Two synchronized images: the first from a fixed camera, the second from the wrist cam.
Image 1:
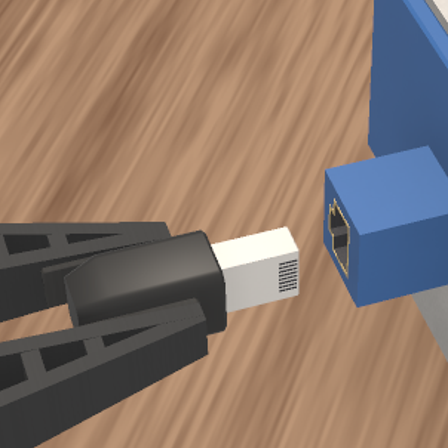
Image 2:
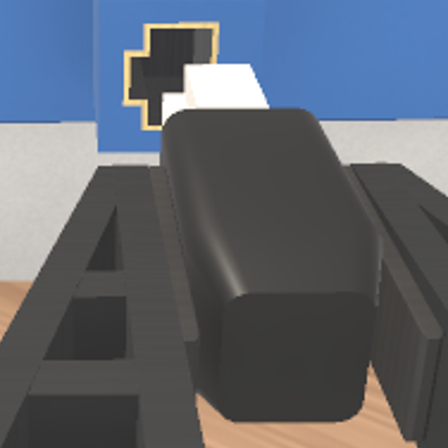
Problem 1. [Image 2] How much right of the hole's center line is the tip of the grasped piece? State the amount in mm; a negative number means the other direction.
2
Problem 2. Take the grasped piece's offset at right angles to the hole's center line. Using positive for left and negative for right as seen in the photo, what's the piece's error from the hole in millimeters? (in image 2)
-2 mm
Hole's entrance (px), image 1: [340, 238]
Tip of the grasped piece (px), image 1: [293, 260]
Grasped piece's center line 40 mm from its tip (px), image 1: [80, 312]
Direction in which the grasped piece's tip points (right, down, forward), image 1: [0.94, -0.23, 0.24]
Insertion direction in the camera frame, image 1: [0.94, -0.23, 0.24]
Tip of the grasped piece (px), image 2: [214, 114]
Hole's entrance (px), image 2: [179, 78]
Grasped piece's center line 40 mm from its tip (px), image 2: [291, 348]
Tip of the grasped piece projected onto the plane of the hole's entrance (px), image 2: [202, 77]
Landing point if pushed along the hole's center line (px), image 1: [345, 248]
